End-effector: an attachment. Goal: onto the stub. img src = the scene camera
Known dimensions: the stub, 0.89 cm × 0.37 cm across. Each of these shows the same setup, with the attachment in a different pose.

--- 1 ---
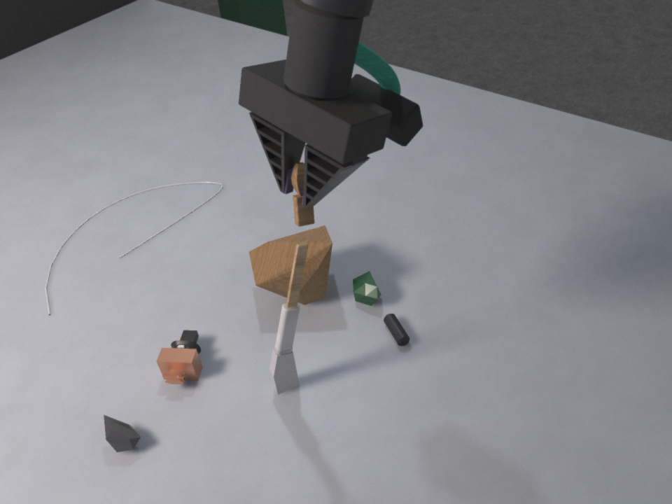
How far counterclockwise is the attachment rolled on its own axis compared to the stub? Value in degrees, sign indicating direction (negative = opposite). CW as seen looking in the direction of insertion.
-1.5
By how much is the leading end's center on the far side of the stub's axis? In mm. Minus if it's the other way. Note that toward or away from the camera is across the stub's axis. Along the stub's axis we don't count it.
1.8
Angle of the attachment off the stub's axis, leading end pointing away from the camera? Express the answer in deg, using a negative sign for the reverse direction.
-14.0
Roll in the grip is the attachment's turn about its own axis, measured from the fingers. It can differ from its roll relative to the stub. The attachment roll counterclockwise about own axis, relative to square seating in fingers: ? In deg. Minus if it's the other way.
-23.8
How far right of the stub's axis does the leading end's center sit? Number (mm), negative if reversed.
-1.2
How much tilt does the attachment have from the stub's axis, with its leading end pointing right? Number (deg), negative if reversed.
13.8
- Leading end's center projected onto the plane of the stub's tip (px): (301, 242)
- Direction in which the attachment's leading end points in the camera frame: [0.05, 0.93, 0.35]

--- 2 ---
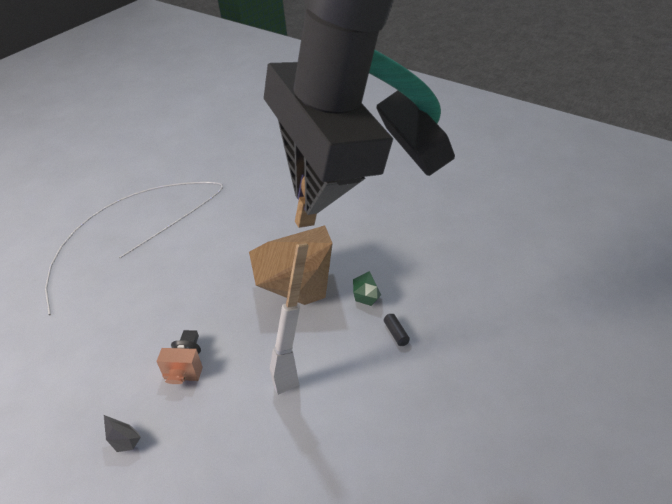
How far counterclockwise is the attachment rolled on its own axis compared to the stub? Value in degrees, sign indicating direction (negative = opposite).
0.0
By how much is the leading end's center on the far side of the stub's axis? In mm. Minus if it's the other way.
-3.5
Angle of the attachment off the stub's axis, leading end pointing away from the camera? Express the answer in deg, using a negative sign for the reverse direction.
5.8
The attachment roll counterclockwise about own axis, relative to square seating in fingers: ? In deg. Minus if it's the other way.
0.0
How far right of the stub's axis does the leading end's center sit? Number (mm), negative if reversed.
-1.4
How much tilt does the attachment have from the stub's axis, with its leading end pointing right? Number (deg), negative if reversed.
-0.9
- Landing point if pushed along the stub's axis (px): (300, 246)
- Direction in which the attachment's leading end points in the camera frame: [-0.19, 0.74, 0.65]

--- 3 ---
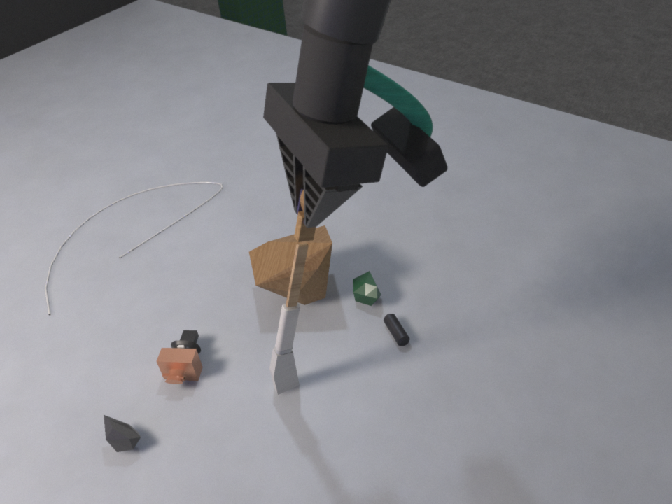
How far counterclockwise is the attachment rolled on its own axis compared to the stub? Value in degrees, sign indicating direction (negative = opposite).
0.0
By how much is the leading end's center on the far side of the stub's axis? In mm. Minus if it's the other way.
0.0
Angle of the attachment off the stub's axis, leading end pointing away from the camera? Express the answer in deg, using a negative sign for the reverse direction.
0.0
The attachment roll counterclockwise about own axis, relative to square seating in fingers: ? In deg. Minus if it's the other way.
0.0
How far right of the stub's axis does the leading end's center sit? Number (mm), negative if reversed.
0.0
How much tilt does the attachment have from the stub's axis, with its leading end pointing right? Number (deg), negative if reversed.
0.0
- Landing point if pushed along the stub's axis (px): (302, 244)
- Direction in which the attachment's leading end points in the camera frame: [-0.18, 0.80, 0.57]

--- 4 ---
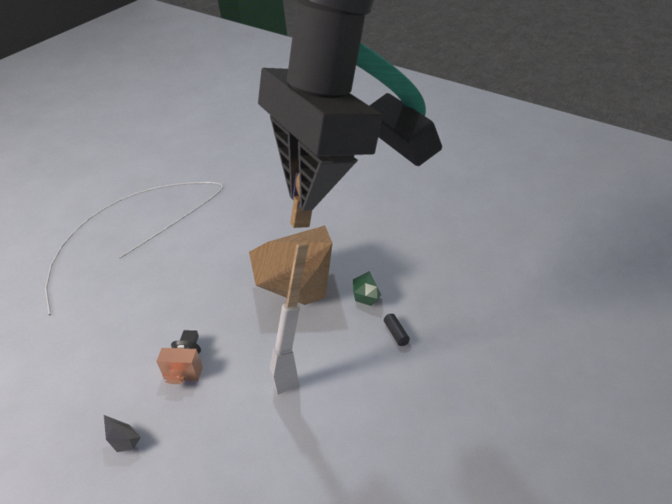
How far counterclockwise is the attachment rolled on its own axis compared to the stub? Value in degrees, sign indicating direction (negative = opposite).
-3.9
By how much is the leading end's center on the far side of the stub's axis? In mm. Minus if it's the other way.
1.4
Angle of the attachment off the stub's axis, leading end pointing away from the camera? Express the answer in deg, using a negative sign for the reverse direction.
-6.1
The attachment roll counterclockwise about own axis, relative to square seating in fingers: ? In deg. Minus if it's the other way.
-3.9
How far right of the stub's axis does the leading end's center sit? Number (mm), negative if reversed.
-4.6
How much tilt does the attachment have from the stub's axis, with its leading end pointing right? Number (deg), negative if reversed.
1.0
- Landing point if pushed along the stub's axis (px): (296, 242)
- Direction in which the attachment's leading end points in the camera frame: [-0.16, 0.86, 0.48]

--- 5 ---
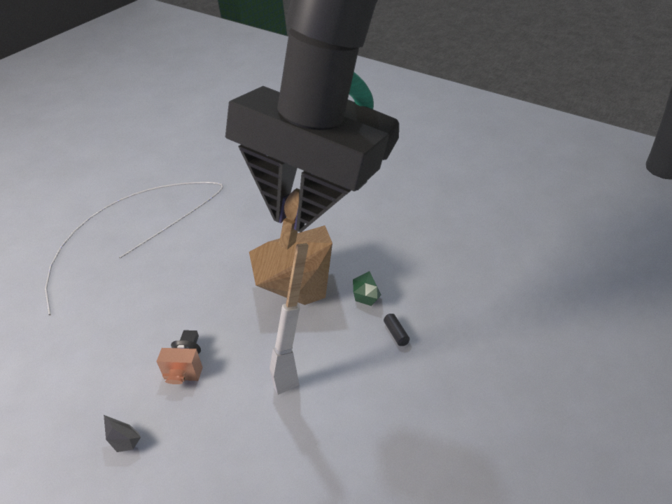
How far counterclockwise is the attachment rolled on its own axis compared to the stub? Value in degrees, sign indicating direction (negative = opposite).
37.2
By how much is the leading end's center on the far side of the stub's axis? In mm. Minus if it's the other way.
-6.1
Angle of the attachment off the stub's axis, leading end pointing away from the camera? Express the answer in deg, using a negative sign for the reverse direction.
-3.0
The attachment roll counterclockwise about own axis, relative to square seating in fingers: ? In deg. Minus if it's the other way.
0.0
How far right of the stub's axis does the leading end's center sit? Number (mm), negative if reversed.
-11.4
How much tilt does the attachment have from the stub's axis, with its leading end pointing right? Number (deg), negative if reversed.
-1.4
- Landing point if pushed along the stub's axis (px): (286, 246)
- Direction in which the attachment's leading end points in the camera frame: [-0.20, 0.83, 0.52]

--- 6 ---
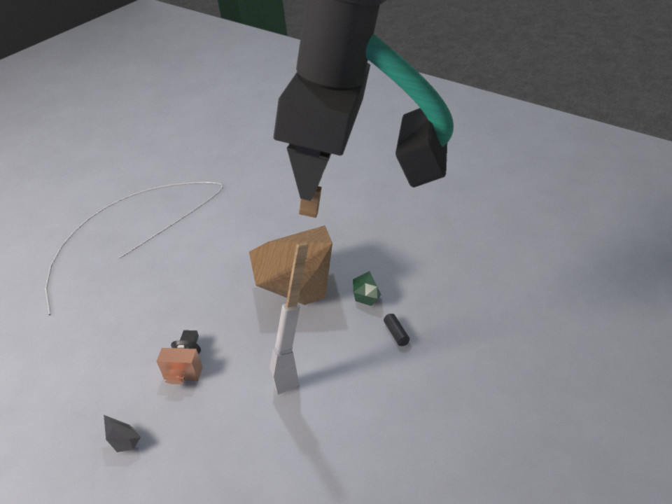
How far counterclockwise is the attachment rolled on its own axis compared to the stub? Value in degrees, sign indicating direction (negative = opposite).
-36.3
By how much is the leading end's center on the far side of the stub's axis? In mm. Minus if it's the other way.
0.0
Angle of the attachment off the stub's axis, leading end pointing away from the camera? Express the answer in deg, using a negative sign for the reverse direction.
1.3
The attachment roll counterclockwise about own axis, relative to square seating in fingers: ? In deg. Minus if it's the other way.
0.0
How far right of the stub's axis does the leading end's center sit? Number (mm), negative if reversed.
0.1
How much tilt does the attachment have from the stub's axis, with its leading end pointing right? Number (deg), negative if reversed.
2.2
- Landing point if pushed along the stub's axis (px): (302, 244)
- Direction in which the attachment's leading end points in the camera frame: [-0.14, 0.80, 0.59]

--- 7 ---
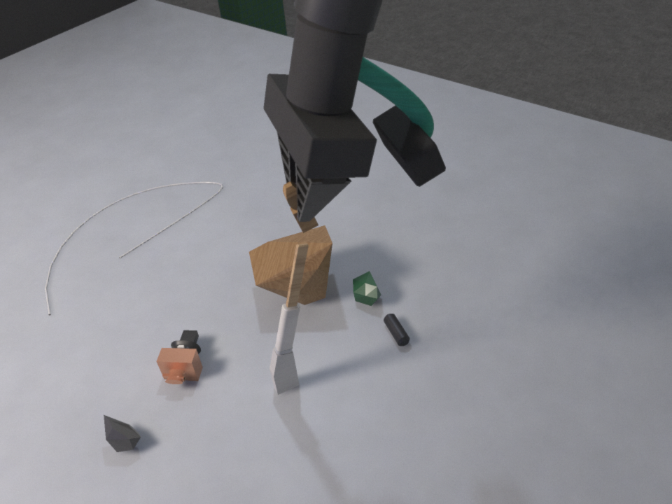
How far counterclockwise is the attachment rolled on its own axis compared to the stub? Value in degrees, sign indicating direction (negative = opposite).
-6.6
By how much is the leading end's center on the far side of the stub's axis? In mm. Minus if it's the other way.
3.7
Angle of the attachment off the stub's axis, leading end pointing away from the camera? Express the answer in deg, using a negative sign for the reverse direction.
19.2
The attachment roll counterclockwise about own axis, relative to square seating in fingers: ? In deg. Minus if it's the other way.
-1.5
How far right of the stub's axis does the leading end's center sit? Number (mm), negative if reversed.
2.5
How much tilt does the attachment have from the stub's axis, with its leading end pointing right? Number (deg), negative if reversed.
25.6
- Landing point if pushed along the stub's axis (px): (306, 242)
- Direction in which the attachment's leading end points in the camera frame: [0.29, 0.60, 0.75]

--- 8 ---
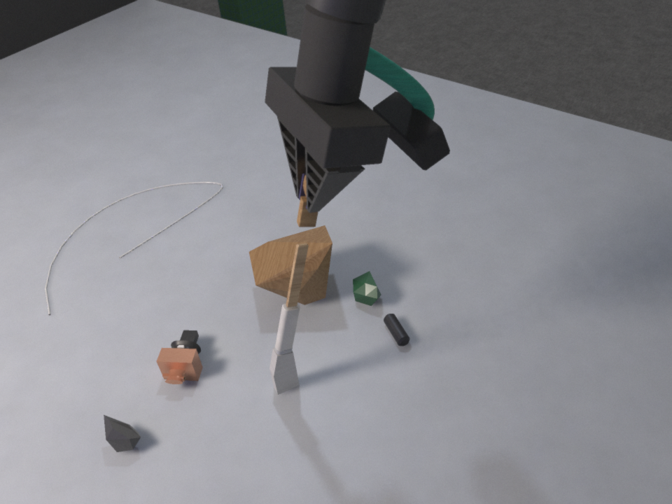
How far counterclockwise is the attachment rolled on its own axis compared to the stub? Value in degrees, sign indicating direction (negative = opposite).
-10.3
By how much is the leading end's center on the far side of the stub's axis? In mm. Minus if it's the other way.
4.9
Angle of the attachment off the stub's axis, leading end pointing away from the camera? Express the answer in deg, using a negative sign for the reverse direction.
-0.5
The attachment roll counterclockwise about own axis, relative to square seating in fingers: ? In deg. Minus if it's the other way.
-10.3
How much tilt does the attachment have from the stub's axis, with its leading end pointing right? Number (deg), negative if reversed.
0.4
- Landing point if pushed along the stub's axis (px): (303, 240)
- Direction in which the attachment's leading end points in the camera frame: [-0.17, 0.81, 0.56]
